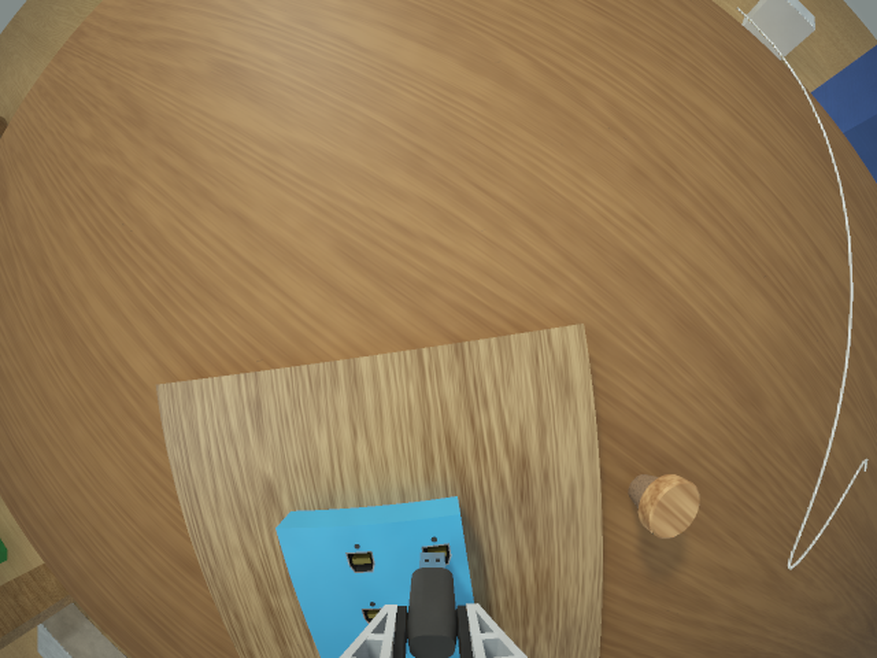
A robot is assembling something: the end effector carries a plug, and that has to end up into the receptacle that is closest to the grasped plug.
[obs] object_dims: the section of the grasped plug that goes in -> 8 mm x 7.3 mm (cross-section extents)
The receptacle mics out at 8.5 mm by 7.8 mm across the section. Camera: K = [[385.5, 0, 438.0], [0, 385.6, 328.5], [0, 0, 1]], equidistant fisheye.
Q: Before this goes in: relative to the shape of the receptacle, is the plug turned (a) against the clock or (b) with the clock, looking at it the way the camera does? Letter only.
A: b
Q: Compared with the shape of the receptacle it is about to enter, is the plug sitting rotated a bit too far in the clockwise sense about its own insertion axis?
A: Yes
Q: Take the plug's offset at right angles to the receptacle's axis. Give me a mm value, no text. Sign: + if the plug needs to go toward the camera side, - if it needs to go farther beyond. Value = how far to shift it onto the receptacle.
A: 1.2
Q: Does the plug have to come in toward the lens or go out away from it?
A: in
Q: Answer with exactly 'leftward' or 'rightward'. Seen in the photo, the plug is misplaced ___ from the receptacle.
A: leftward
